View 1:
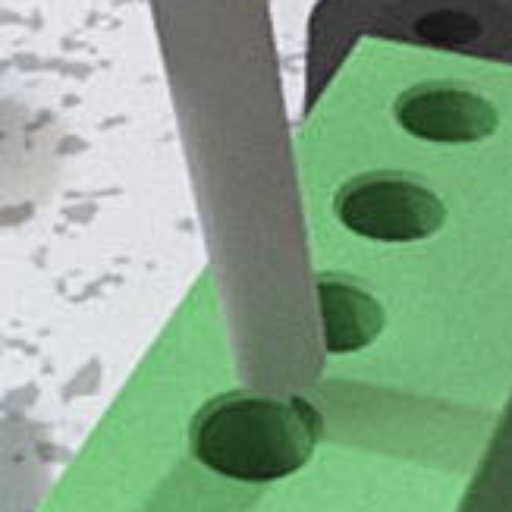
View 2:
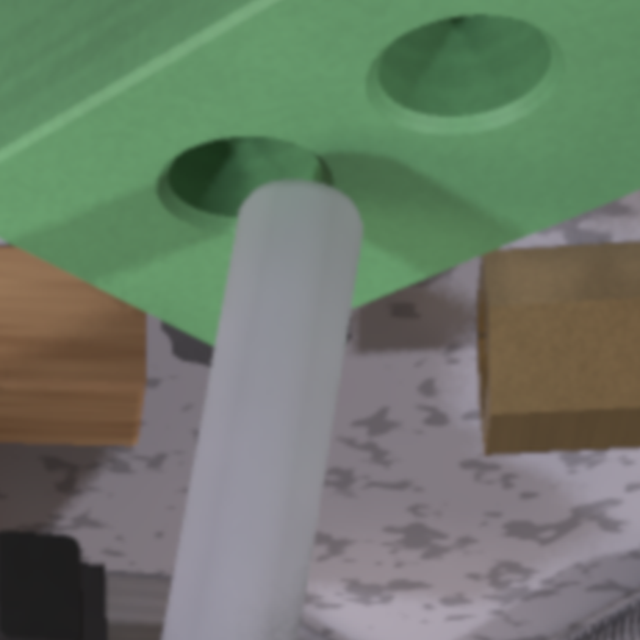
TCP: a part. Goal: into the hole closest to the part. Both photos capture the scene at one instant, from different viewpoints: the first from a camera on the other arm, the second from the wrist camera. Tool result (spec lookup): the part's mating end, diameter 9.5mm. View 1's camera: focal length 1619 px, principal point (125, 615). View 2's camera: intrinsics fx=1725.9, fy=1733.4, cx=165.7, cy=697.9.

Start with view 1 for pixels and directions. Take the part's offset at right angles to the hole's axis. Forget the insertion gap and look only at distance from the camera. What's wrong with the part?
Too far from the camera.
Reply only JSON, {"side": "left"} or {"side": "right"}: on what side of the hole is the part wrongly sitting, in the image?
{"side": "right"}
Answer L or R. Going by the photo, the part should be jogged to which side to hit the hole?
L
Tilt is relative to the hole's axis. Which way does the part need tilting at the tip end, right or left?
Left
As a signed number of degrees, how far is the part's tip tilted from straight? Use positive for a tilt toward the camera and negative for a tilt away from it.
-3°
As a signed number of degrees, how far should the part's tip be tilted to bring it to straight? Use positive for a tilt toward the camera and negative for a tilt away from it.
+3°
